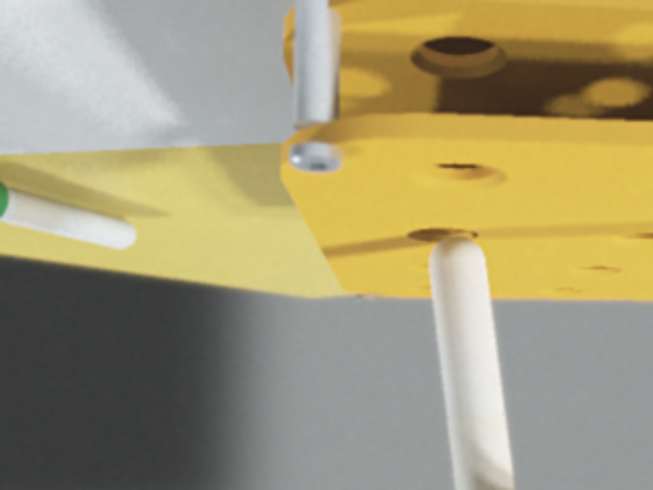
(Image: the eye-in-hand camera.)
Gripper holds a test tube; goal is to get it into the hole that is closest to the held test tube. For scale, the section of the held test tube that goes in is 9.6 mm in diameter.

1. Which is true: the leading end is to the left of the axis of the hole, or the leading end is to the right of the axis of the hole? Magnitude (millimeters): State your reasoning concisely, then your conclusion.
Leading end at [453, 236], hole at [442, 235]
Gap along the axis ≈ 0.3 mm
Pushed straight in, it lands at [453, 235]
Its miss has a component of 11.2 px to the right
Scale that way ≈ 5.85 px/mm
Offset = 11.2 / 5.85 = 1.9 mm
Answer: 1.9 mm right
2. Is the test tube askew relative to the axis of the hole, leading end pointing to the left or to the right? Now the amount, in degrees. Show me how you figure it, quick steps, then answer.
Leading end at [453, 236]
30 mm back along its center line: [475, 411]
If it were straight, that would be at [453, 413]
The difference has a component of 22.1 px to the right
At about 5.95 px/mm, that's 22.1 / 5.95 = 3.7 mm
Its tail end leans asin(3.7 / 30) = 7° that way, so its leading end points to the left
Answer: 7° left
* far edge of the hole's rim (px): [442, 241]
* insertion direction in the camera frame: [0.00, -1.00, 0.07]
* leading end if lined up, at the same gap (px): [442, 237]
